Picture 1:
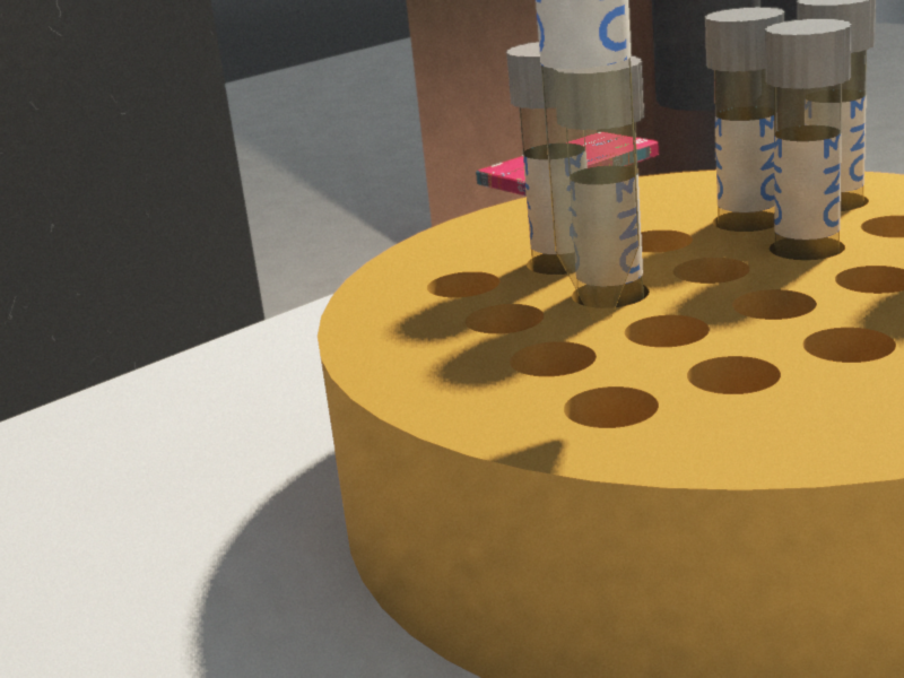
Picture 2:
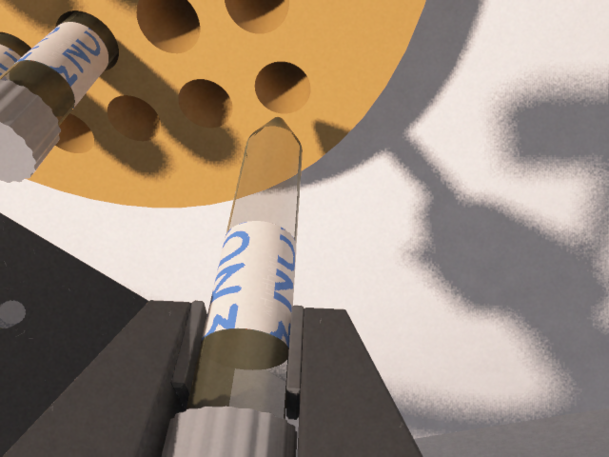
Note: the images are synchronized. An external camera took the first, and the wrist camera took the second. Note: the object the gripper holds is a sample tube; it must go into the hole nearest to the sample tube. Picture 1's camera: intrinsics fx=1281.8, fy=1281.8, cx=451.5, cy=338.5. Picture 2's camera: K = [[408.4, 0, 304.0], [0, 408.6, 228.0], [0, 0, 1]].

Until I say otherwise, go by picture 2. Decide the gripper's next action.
It's lined up and straight, so slide it straight in.
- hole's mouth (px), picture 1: [610, 406]
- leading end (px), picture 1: [601, 317]
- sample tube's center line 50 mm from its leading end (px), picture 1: [583, 23]
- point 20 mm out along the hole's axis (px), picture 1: [604, 302]
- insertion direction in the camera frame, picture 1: [0.10, 0.92, 0.38]
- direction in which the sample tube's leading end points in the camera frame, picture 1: [0.10, 0.92, 0.38]
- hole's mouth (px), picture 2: [282, 88]
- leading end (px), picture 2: [278, 122]
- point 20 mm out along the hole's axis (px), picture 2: [277, 125]
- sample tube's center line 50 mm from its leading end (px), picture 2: [257, 268]
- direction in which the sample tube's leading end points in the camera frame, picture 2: [0.03, -0.73, 0.68]
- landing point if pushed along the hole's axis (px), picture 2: [282, 91]
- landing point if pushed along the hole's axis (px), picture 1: [607, 407]
